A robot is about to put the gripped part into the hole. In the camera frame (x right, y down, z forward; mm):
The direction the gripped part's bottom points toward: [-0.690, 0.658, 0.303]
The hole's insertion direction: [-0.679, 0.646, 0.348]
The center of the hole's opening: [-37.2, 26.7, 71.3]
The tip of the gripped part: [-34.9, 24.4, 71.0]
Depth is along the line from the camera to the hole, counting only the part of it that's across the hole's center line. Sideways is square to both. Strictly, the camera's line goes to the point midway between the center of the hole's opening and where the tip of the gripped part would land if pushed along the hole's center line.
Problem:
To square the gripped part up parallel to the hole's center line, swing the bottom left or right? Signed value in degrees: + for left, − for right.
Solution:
0
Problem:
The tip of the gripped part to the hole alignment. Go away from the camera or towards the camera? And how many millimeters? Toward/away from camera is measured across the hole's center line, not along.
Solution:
Towards, 0.8 mm
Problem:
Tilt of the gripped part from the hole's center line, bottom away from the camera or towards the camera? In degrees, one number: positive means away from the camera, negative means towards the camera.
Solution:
-3
